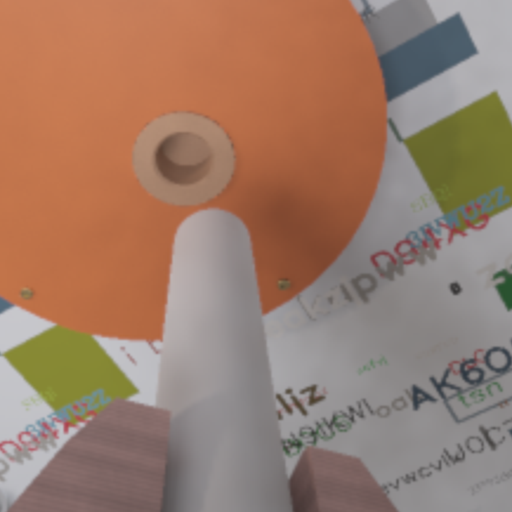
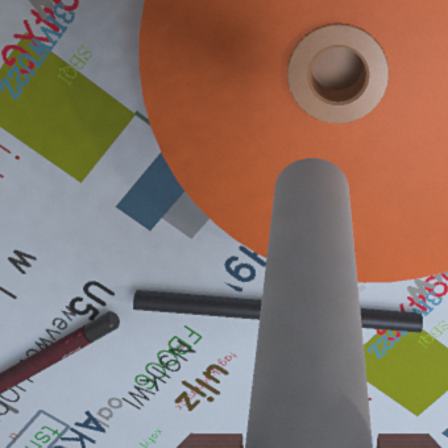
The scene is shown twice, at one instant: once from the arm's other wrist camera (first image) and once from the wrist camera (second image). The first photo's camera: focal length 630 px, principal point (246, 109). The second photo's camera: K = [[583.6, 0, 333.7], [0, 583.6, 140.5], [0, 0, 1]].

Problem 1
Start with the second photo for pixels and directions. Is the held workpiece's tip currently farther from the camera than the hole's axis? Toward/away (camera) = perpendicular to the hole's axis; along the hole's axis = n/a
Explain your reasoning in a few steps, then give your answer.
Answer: The second photo: tip at (311, 190), hole at (338, 75)
The first photo: tip at (212, 244), hole at (183, 161)
Let g be the gap along the axis, d the offset away from the second photo's camera, and s the offset to the right in the second photo
s ≈ -8.7 mm
In the second photo it looks 26.5 mm out along the axis: 0.24 g + 0.97 d + 0.09 s = 26.5
In the first photo it looks 18.4 mm out along the axis: 0.43 g - 0.9 d - 0.09 s = 18.4
Solving: g = 65.8 mm, d = 11.9 mm
=> yes
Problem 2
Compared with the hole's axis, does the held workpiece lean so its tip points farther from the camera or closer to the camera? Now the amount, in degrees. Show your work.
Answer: Tip at (311, 190)
50 mm back along its center line: (310, 353)
If it were straight, that would be at (308, 322)
The difference has a component of 33.7 px farther from the camera
At about 5.0 px/mm, that's 33.7 / 5.0 = 6.7 mm
Its back end leans asin(6.7 / 50) = 8° that way, so its tip points closer to the camera
=> 8 degrees closer
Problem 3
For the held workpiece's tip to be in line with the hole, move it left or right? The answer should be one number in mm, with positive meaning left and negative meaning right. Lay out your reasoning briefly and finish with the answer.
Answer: Tip at (311, 190), hole at (338, 75)
Gap along the axis ≈ 65.8 mm
Pushed straight in, it lands at (314, 109)
Its miss has a component of 25.3 px left
Scale that way ≈ 2.9 px/mm
Offset = 25.3 / 2.9 = 8.7 mm
=> -8.7
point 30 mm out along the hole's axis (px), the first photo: (176, 204)
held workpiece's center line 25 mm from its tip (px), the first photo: (213, 299)
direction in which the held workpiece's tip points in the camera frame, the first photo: [-0.06, -0.22, 0.97]
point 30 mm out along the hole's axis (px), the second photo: (341, 100)
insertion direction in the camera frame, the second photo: [-0.02, -0.35, 0.94]
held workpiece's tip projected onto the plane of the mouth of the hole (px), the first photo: (217, 136)
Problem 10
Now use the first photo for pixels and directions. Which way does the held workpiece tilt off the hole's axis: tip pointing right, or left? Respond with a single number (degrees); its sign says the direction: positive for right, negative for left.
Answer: -1
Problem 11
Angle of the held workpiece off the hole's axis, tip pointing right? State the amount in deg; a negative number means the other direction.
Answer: -1
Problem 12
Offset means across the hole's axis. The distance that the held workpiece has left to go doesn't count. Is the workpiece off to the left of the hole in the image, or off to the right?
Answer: It's off to the right.
